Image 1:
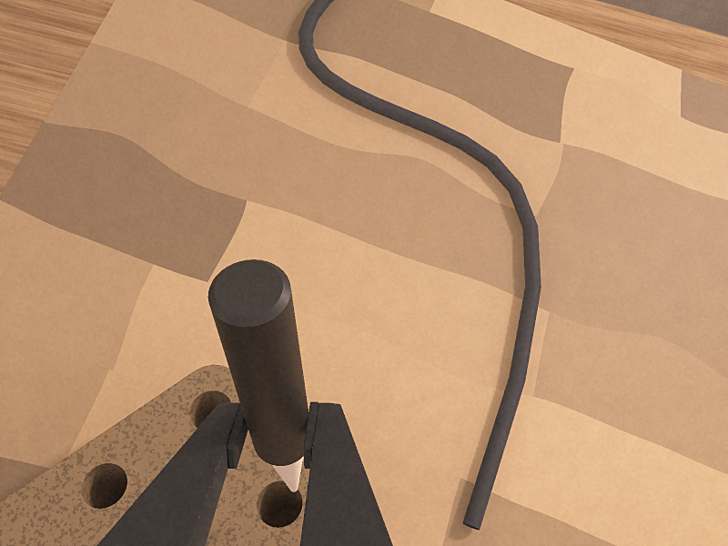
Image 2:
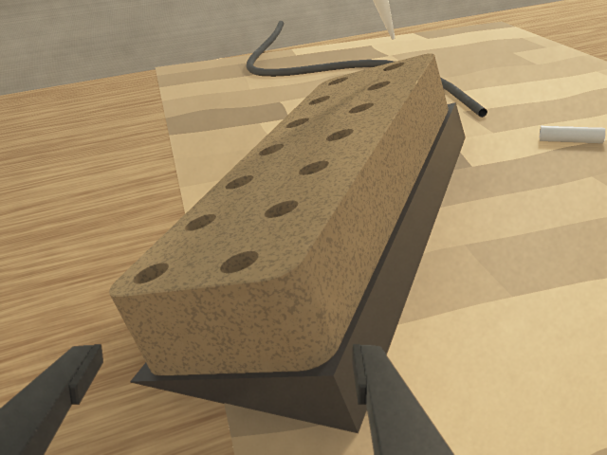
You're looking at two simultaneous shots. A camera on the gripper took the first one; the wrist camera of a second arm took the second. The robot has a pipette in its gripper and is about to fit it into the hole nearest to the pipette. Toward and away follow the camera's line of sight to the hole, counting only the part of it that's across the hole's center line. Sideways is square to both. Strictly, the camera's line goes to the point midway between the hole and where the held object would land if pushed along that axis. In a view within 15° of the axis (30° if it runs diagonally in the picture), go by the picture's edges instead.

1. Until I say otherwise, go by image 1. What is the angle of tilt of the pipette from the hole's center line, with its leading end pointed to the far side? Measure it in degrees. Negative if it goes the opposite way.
-4
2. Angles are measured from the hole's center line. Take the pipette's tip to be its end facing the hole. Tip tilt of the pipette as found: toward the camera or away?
As found, the tip is tilted 4° toward the camera.
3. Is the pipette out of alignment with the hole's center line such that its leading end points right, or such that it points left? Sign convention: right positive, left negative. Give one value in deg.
-1
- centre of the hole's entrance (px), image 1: (279, 503)
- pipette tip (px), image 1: (293, 488)
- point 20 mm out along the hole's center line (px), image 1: (270, 479)
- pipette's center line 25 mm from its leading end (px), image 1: (283, 442)
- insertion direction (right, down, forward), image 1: [0.00, 0.54, 0.84]
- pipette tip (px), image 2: (393, 39)
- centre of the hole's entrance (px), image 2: (393, 66)
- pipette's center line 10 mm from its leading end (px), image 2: (387, 19)
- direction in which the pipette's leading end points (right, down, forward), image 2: [0.36, 0.88, 0.33]
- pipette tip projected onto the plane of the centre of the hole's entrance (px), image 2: (400, 63)
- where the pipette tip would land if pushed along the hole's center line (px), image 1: (298, 502)
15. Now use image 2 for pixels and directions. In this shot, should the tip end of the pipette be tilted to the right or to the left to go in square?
It should be tilted to the left.
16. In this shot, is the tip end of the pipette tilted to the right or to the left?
It's tilted to the right.
